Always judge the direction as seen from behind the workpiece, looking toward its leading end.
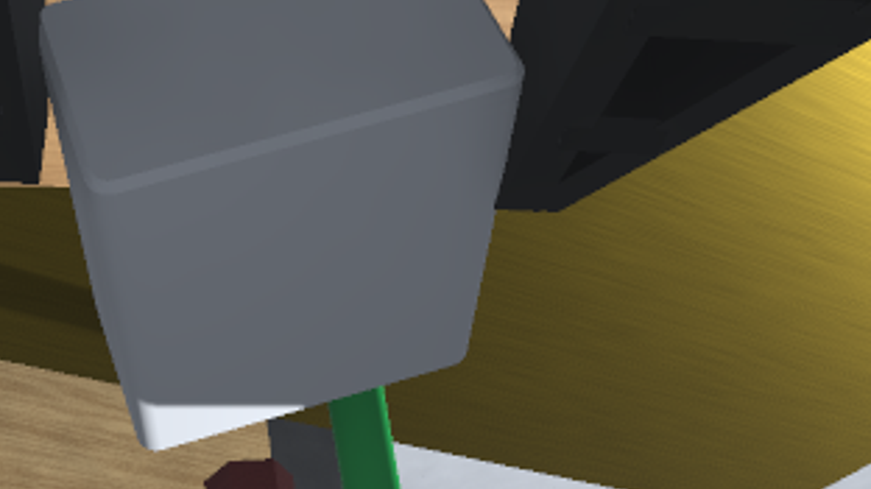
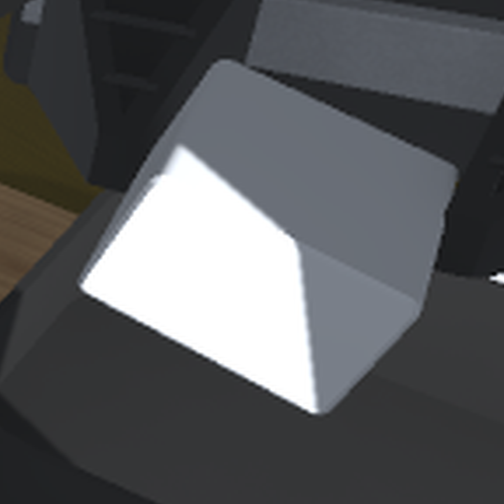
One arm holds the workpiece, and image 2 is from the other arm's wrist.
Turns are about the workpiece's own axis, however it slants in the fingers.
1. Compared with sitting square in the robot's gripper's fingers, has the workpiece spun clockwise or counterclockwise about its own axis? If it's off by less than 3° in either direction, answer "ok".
Counterclockwise
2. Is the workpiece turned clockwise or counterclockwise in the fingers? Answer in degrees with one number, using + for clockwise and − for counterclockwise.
-19
